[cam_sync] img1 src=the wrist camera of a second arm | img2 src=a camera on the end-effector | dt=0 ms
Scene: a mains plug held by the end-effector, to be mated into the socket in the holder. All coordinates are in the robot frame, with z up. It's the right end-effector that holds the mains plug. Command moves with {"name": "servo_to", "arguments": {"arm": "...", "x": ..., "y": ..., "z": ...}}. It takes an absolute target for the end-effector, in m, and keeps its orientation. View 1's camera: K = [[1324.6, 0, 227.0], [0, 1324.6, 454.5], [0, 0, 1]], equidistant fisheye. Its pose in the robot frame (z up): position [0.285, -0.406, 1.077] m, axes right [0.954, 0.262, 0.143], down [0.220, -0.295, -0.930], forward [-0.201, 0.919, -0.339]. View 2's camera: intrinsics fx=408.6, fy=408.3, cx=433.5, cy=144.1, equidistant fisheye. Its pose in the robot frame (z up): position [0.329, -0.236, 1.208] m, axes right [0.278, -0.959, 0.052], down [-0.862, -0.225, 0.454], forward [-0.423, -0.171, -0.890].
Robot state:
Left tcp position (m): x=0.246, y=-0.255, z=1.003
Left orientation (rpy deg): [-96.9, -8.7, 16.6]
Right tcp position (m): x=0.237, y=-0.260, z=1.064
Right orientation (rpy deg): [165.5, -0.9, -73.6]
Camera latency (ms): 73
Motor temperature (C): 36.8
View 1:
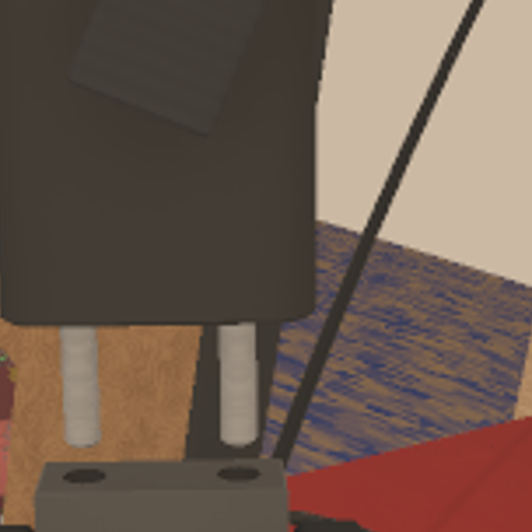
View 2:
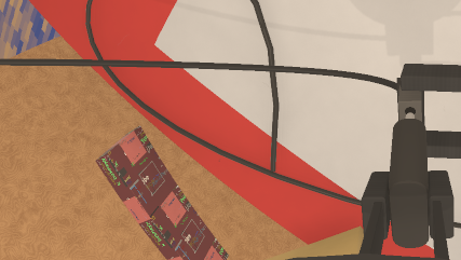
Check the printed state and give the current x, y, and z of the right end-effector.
x=0.237, y=-0.260, z=1.064

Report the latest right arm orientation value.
[165.5, -0.9, -73.6]
